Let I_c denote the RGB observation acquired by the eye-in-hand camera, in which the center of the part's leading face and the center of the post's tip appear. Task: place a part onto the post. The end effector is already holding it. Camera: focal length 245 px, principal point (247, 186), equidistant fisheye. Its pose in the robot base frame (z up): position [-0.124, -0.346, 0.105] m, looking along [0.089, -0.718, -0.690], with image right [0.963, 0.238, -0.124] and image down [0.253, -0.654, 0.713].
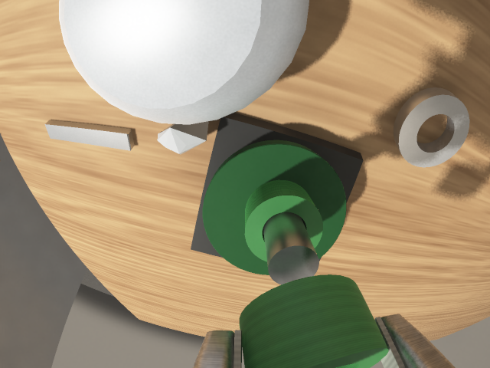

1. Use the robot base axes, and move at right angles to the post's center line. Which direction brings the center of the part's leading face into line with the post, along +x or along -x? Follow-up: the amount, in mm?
1.1 mm +x
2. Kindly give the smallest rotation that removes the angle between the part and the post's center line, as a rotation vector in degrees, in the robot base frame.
[-10, -9, 5]
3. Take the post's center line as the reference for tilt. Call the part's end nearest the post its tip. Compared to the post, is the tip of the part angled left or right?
Left.
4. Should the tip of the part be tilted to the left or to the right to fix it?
The tip should be tilted to the right.
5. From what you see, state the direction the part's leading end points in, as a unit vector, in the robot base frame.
[-0.17, -0.30, -0.94]
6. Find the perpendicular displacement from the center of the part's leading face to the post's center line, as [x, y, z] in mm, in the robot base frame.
[1.1, 0.4, -0.2]
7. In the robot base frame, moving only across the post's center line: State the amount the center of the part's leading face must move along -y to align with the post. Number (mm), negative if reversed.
-0.4
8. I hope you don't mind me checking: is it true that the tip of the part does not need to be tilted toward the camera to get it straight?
Yes
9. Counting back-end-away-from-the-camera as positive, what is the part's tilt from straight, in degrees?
13 degrees
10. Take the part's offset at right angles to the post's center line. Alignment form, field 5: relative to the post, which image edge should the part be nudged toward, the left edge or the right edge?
Right edge
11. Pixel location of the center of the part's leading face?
(300, 312)
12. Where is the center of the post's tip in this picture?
(294, 267)
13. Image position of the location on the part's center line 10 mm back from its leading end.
(310, 345)
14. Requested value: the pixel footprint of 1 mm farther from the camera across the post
2.4
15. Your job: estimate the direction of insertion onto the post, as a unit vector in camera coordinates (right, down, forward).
[0.00, -0.33, 0.94]
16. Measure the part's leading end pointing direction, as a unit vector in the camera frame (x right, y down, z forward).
[-0.12, -0.52, 0.85]
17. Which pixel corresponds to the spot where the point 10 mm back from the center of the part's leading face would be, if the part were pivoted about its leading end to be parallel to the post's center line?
(307, 342)
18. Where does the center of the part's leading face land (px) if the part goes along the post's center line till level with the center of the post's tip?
(290, 267)
